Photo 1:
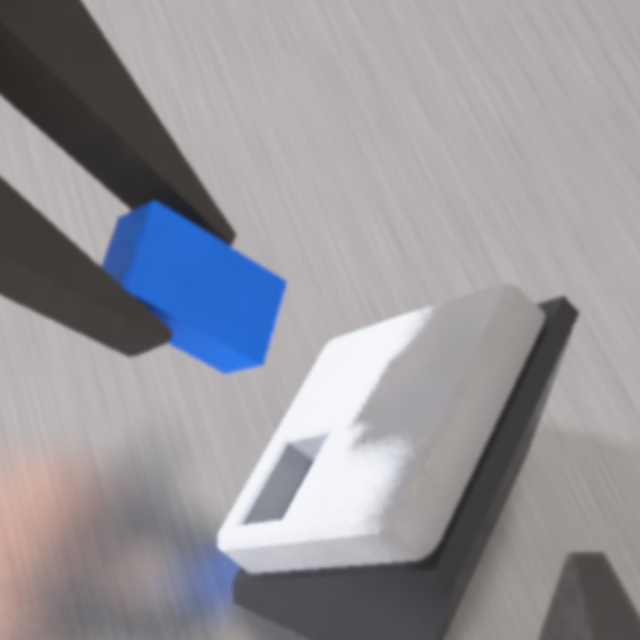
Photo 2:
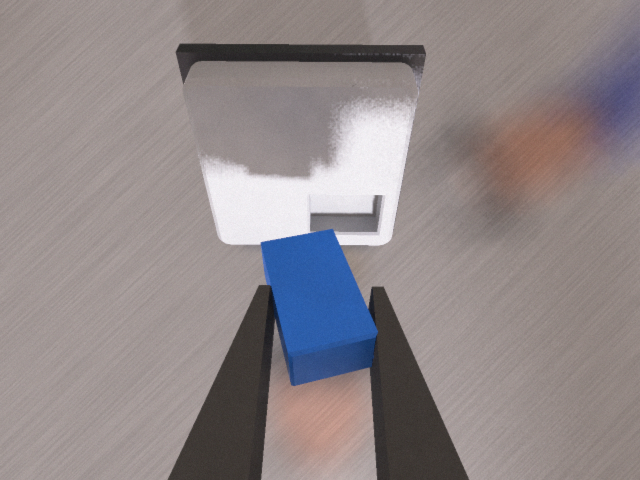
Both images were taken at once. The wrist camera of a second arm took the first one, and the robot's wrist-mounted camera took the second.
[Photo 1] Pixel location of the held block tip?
(258, 329)
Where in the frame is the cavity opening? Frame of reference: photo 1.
(283, 476)
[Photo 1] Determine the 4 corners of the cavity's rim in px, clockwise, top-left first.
(285, 439), (330, 429), (282, 517), (237, 524)
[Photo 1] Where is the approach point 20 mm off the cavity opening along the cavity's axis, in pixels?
(224, 425)
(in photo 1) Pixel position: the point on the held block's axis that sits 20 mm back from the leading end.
(188, 289)
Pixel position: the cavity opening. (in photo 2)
(344, 215)
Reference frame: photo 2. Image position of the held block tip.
(297, 251)
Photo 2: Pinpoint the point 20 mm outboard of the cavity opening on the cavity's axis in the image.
(346, 257)
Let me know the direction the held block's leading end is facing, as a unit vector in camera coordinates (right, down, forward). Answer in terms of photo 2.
[-0.26, -0.66, 0.71]
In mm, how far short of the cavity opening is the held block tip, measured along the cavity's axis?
32 mm
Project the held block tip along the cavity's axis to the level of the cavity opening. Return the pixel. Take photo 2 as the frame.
(301, 180)
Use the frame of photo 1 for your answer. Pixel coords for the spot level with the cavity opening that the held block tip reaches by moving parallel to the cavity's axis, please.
(353, 415)
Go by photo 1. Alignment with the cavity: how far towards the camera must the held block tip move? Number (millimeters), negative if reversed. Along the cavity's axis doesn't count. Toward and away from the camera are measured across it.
-7
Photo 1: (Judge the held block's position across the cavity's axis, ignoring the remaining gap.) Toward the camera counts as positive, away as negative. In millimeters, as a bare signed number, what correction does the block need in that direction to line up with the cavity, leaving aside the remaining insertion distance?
-7
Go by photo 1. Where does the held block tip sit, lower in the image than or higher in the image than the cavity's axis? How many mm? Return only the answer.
22 mm higher
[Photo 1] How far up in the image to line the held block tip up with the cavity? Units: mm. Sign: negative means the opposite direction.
-22
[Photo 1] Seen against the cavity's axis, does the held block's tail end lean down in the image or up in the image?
down
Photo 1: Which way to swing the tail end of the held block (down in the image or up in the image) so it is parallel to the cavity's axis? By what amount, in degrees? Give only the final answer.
11° up
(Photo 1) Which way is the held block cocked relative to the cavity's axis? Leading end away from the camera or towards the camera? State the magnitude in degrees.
12° away
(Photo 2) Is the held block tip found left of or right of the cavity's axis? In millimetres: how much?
15 mm left
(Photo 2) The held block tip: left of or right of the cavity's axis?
left
